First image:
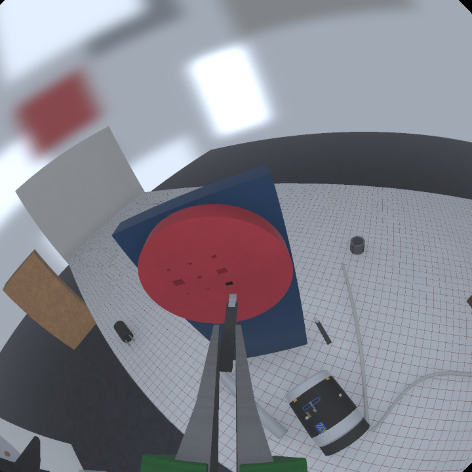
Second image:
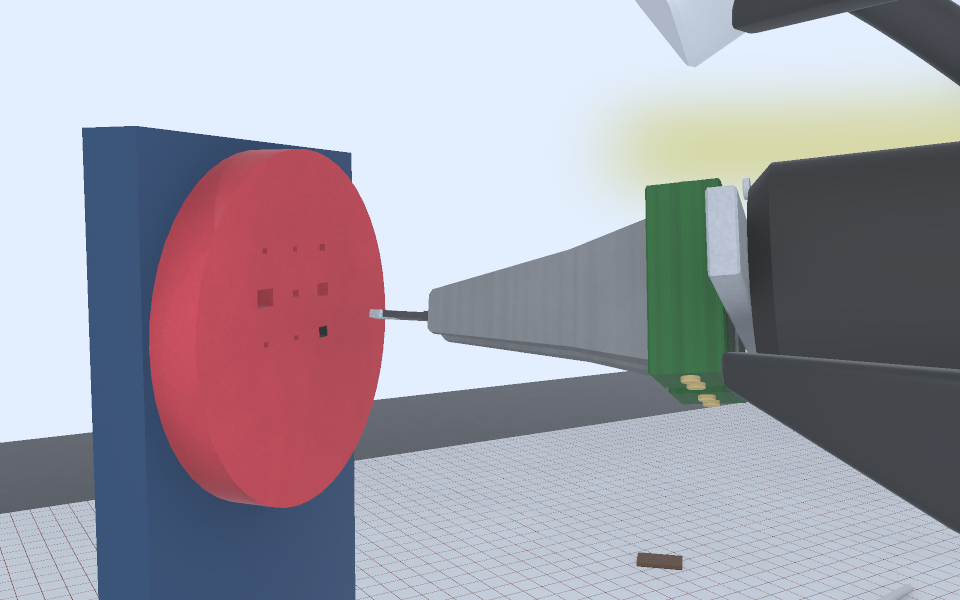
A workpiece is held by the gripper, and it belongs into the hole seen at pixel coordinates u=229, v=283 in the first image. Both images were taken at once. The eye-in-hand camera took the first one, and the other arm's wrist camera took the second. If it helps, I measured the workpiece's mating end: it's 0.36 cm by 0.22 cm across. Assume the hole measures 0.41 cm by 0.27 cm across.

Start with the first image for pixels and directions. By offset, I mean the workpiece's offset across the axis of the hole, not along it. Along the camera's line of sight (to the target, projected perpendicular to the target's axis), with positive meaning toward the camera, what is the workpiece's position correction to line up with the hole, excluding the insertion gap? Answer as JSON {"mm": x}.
{"mm": -6}
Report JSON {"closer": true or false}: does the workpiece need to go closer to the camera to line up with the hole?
{"closer": false}
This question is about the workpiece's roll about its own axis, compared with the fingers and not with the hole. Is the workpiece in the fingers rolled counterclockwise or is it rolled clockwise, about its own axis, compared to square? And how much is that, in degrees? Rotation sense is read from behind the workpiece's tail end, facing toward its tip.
Unclear from this view: somewhere between 16° clockwise and 19° counterclockwise. I'd look again from closer, or from another side.
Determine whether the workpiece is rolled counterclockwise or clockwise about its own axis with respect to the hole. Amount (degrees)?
Hard to tell from this view: somewhere between 32° clockwise and 2° counterclockwise. I'd look again from closer, or from another side.
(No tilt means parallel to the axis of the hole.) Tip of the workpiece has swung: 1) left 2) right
2
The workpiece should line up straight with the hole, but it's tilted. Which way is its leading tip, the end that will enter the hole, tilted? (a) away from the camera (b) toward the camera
b
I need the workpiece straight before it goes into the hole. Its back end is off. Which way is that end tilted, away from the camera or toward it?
Away from the camera.
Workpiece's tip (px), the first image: [233, 295]
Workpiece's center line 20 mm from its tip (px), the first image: [229, 328]
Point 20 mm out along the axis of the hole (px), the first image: [230, 311]
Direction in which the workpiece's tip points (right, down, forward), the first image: [0.09, -0.62, 0.78]
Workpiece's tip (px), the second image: [373, 313]
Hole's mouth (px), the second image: [323, 331]
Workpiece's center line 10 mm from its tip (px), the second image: [403, 315]
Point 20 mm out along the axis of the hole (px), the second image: [387, 335]
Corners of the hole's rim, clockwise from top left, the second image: [319, 327], [326, 326], [327, 335], [319, 337]
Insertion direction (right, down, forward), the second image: [-0.94, -0.04, 0.35]
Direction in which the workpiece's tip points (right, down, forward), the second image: [-0.88, -0.04, 0.47]
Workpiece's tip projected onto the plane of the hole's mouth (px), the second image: [329, 311]
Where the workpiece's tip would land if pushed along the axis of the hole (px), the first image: [232, 276]
